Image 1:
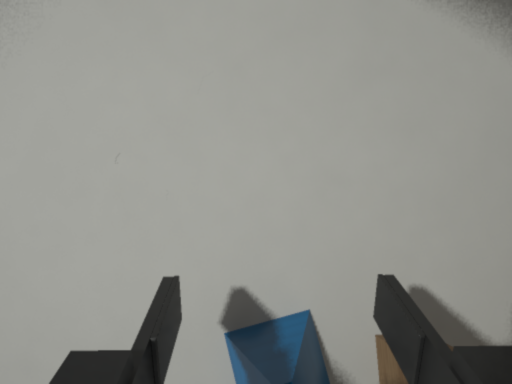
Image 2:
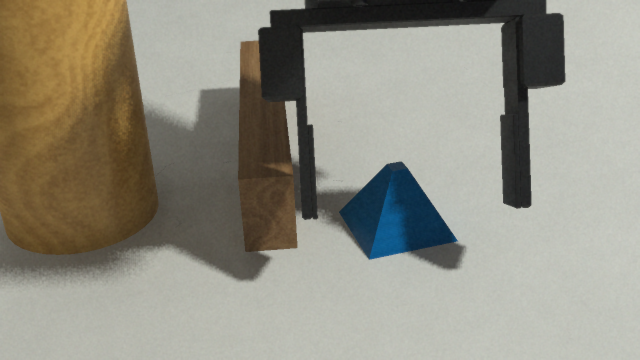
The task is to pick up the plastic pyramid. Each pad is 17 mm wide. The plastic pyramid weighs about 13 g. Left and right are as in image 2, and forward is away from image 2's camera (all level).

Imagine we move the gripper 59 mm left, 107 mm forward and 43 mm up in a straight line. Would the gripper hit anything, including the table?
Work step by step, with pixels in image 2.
Path of the gripper's tip: (413, 211) to (256, 7)
Height above the table: 26 mm to 68 mm
After 10 mm, a finger hits the wooden bar at (288, 176).
Answer: Yes.
